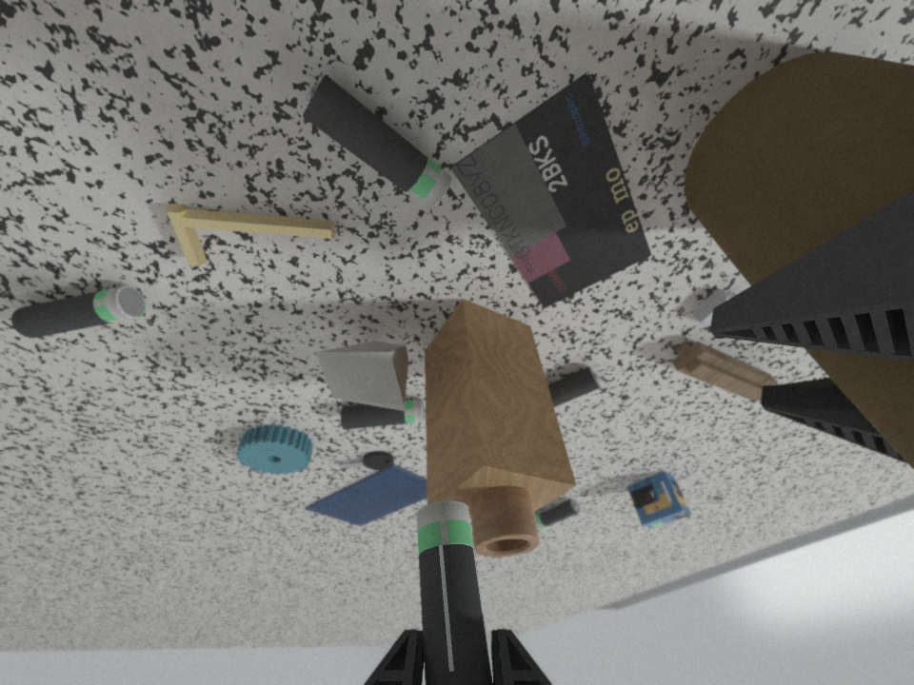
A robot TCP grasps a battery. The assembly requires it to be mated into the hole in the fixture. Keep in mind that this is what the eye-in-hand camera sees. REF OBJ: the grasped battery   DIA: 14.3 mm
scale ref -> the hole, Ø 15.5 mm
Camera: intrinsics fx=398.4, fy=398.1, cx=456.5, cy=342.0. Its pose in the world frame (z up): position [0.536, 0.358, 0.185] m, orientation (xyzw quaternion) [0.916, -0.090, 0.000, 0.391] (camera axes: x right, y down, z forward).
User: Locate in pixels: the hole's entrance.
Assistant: (507, 547)
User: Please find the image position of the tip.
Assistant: (442, 510)
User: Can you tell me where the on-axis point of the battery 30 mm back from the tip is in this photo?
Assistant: (455, 645)
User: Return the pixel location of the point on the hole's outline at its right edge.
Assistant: (528, 544)
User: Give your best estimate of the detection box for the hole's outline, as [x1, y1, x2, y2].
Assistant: [485, 539, 528, 554]
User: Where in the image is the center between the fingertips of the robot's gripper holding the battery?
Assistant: (457, 639)
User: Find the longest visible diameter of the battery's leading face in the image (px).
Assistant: 52 px
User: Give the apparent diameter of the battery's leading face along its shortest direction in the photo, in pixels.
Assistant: 20 px
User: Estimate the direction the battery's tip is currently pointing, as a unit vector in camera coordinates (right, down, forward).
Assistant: [-0.12, -0.71, 0.69]
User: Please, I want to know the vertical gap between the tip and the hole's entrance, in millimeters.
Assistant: 1.9 mm
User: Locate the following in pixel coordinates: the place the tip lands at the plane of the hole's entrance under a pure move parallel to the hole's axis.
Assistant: (442, 503)
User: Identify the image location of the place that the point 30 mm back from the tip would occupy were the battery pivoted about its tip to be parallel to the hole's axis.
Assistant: (448, 646)
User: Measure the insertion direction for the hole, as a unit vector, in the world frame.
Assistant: [0.00, 0.00, -1.00]
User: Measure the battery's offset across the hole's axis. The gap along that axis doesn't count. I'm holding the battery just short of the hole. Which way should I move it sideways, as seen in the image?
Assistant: Right.
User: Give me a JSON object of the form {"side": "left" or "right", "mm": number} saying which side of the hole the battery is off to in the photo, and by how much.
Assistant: {"side": "left", "mm": 18.8}
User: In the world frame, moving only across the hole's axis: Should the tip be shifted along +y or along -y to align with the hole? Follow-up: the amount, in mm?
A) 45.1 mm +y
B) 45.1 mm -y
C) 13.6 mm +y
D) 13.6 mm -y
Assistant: B
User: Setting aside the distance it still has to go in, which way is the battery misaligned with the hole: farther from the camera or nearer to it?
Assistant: Nearer
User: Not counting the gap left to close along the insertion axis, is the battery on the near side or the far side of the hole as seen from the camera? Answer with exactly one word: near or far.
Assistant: near
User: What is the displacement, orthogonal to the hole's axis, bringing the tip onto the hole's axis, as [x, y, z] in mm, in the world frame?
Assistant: [14.8, -45.1, 0.0]
